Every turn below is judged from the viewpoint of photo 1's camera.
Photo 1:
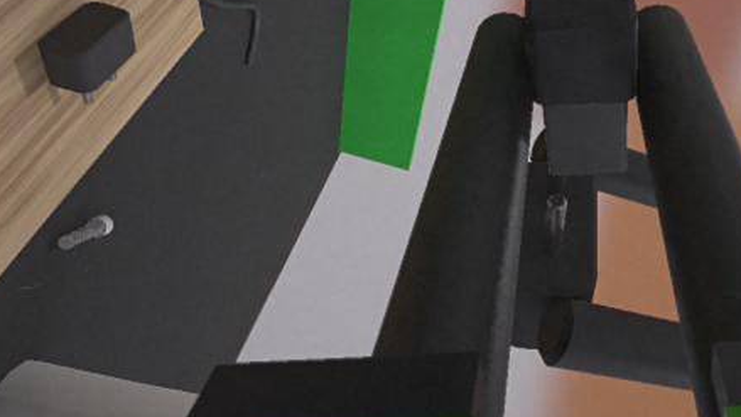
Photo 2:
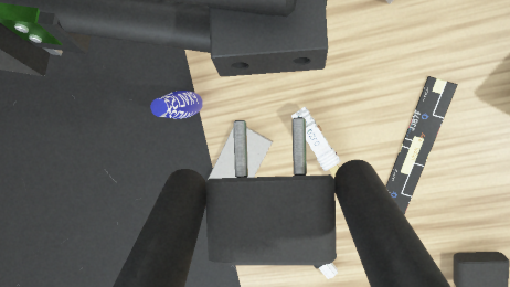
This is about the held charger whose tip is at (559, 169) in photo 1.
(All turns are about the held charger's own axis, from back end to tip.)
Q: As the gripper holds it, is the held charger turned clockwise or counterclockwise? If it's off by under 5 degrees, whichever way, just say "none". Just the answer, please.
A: Clockwise
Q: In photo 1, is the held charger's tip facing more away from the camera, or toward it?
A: Toward
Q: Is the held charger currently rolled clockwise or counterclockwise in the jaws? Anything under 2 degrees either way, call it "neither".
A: Clockwise
